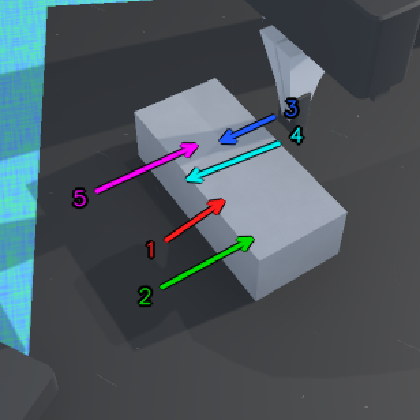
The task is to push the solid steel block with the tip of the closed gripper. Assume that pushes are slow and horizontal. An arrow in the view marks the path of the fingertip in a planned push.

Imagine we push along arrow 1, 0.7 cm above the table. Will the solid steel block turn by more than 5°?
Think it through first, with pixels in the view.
The push goes from (166, 239) to (221, 201).
In the view, it goes mostly right.
The center of mass is at (234, 181). Projected to the push's height, it's at (233, 195).
The push's line passes through the center of mass.
Pushing right, through the center of mass, slides it with almost no turn.
Answer: No
